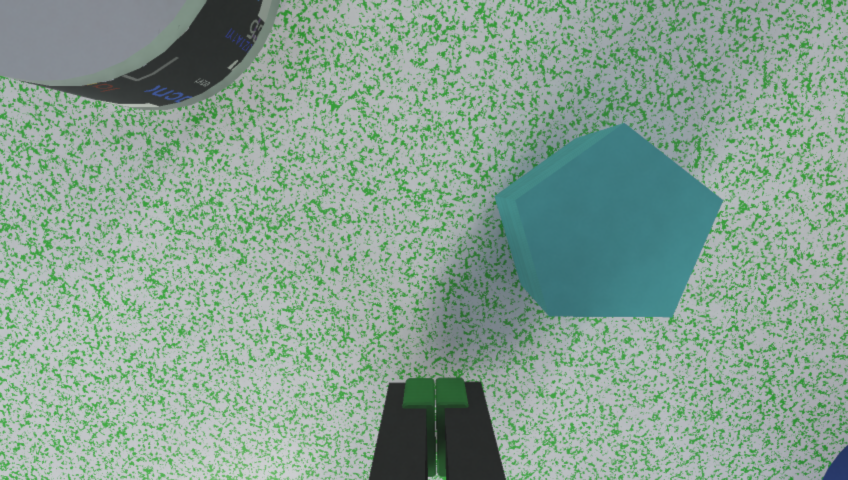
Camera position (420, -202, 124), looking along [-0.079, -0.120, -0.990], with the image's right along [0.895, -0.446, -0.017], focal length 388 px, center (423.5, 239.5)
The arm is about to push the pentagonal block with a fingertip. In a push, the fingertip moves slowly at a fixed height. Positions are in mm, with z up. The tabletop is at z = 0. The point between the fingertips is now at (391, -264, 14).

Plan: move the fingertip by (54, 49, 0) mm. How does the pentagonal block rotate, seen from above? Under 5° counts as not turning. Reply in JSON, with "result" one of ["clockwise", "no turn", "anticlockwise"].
{"result": "clockwise"}

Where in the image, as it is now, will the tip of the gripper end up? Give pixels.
(530, 188)

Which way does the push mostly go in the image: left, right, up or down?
up

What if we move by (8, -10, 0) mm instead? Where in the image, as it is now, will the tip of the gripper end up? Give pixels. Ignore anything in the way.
(473, 428)

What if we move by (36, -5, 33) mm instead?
(597, 449)
